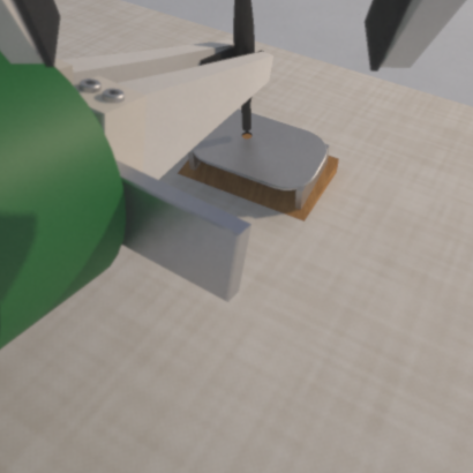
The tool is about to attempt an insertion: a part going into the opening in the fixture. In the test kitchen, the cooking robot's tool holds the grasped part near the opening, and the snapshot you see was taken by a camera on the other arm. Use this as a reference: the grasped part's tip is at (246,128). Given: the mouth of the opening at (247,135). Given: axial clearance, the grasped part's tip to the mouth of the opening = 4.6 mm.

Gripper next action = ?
It's lined up and straight, so slide it straight in.
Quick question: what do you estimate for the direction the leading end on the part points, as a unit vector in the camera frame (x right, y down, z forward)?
[0.02, 0.65, 0.76]
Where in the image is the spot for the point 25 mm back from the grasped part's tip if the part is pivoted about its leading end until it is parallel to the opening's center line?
(245,87)
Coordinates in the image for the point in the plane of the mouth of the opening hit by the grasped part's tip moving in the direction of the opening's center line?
(247,135)
